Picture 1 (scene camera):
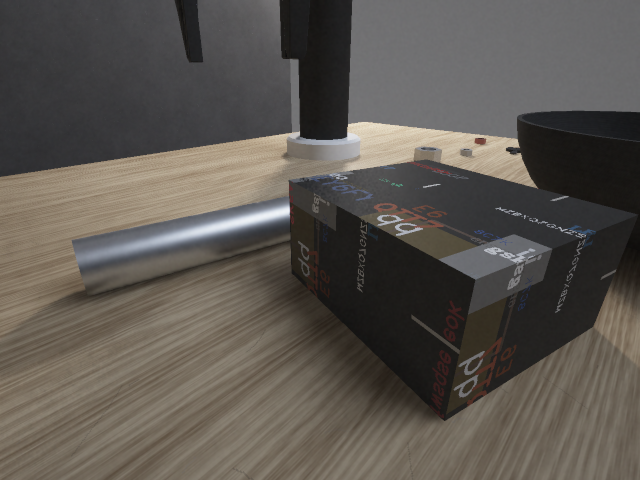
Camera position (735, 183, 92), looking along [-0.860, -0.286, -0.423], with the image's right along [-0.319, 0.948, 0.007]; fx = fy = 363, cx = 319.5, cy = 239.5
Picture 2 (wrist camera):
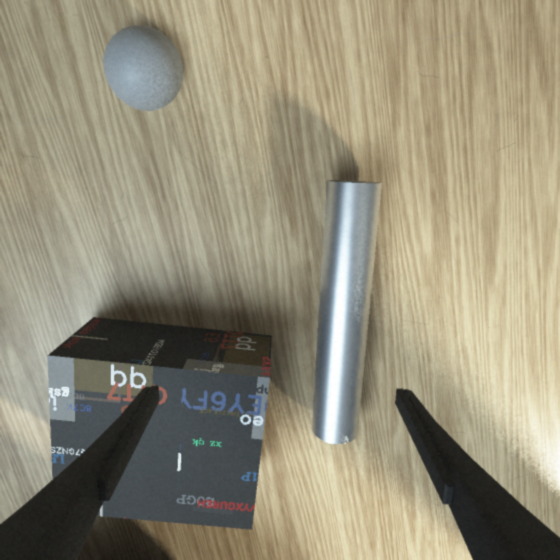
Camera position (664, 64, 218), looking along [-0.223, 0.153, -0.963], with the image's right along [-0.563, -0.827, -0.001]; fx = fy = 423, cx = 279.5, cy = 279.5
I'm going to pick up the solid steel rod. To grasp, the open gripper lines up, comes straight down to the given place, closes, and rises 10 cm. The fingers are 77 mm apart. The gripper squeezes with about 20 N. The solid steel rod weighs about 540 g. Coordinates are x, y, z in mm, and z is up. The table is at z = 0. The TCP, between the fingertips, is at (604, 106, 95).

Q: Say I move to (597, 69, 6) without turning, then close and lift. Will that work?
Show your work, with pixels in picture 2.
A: Open fingertips: (269, 277) and (418, 279)
Their height above the table: 6 mm
Way in: clear.
The fingers overlap it by 19 mm from their tips.
Width at the pads: 25 mm
Once gripped, the pads press on it head-on.
Weight: about 540 g
Center of mass: (343, 315), 18 mm horizontally from the middle of where it's gripped
The pads can hold that.
Answer: Yes

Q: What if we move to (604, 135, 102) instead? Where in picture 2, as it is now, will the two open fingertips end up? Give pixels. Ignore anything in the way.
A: (80, 451) and (321, 454)
